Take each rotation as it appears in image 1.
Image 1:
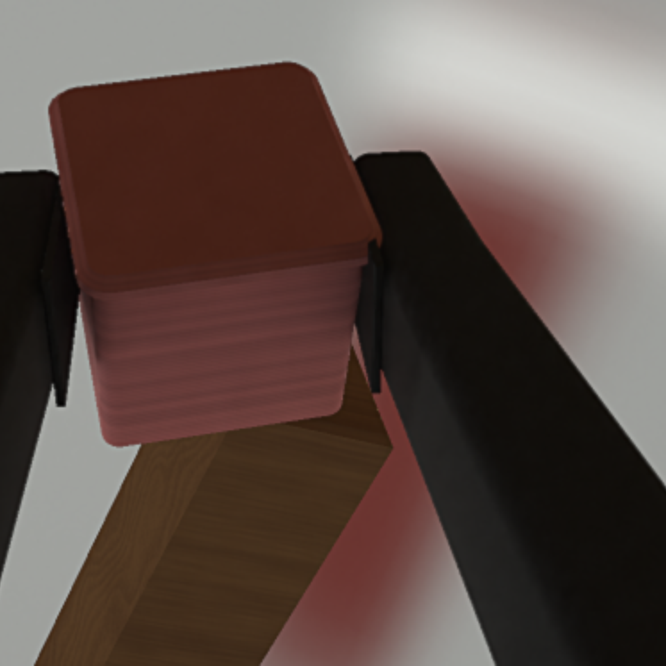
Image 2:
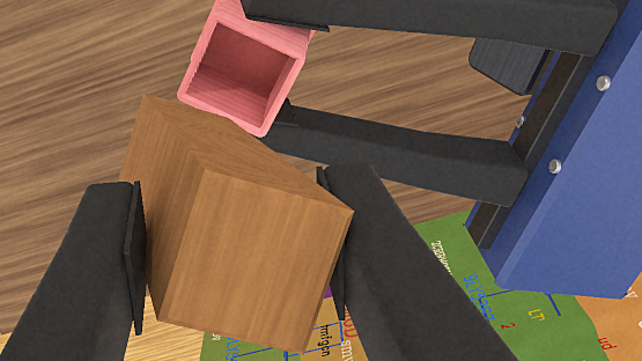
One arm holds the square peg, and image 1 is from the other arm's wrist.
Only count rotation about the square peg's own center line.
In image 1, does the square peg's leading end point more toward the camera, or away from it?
toward
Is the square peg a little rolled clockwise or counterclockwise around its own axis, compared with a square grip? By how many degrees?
counterclockwise, 22 degrees
